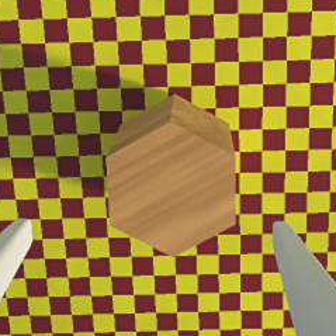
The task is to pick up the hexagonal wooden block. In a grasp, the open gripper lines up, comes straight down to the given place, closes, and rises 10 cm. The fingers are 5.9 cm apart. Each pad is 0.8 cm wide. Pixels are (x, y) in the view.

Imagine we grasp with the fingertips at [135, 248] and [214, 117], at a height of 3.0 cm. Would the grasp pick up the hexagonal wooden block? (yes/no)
yes
